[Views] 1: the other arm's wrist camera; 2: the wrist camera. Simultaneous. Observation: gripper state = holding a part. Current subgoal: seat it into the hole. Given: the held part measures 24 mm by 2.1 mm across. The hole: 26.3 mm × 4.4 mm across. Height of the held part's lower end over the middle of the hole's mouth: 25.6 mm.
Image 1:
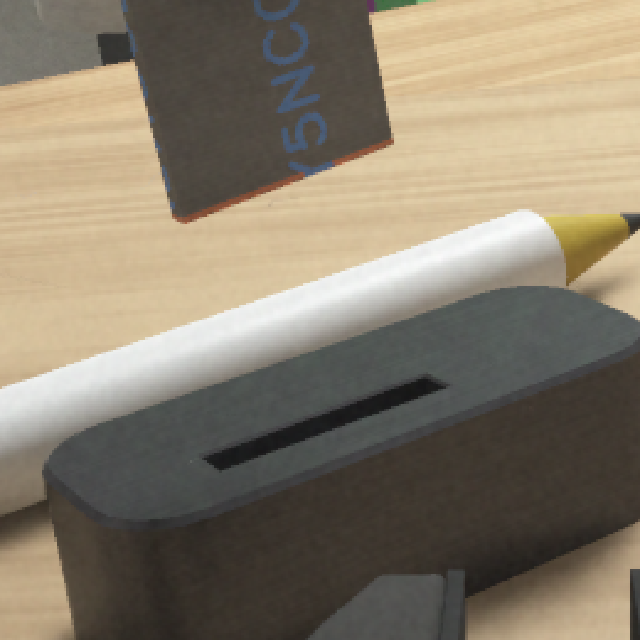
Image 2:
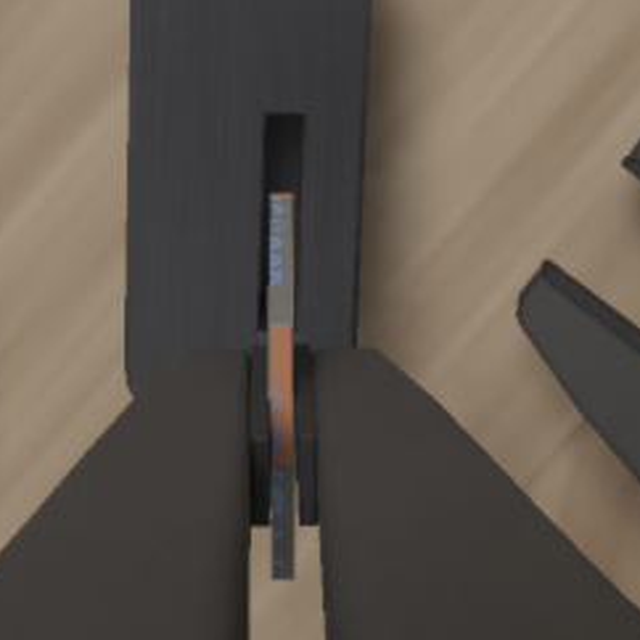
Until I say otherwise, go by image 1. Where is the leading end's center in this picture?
(287, 181)
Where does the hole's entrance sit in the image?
(327, 419)
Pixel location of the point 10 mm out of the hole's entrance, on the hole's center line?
(314, 328)
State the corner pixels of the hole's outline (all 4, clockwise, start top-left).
(200, 455), (424, 374), (447, 385), (221, 469)
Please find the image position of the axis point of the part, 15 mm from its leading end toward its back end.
(254, 32)
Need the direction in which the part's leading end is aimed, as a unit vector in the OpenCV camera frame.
[0.16, 0.92, 0.37]
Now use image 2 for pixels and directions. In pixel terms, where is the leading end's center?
(283, 305)
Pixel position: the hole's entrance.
(281, 226)
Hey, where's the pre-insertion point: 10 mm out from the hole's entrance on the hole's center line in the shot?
(282, 252)
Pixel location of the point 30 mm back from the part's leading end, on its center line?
(282, 444)
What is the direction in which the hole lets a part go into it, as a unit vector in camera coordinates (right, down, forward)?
[0.00, -0.20, 0.98]
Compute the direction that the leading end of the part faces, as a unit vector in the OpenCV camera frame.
[0.02, -0.26, 0.96]
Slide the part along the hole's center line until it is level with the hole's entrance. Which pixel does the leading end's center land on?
(280, 230)
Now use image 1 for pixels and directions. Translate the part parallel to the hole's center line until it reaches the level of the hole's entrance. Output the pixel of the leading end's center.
(322, 421)
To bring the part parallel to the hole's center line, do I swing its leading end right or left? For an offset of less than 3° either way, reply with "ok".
Left
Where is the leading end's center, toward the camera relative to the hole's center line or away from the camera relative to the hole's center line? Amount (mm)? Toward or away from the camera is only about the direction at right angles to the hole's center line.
Toward, 0.2 mm
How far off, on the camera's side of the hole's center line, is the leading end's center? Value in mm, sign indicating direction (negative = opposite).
0.2
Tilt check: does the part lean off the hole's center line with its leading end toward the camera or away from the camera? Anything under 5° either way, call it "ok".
ok
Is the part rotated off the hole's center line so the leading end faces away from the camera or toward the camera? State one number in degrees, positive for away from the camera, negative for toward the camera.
1
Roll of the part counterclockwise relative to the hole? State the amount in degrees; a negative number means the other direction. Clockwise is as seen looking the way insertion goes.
2
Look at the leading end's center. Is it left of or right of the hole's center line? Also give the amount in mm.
Left, 0.5 mm
